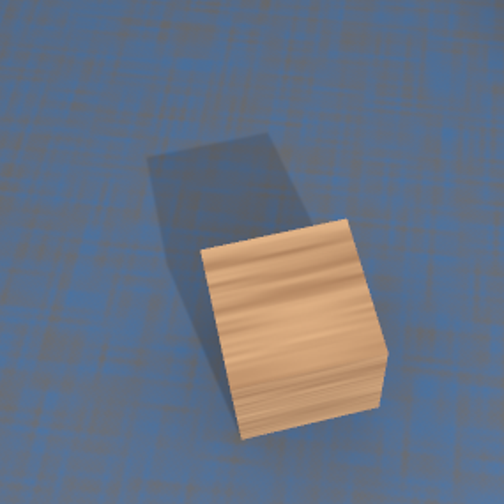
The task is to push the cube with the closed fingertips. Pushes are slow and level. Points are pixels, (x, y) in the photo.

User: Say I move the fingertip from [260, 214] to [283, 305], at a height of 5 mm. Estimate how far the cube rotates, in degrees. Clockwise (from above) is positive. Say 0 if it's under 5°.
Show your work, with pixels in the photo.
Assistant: In the photo, it goes mostly down.
The center of mass is at [293, 331]. Projected to the push's height, it's at [294, 352].
The push's line passes through the center of mass.
Pushing down, through the center of mass, slides it with almost no turn.
Answer: 0
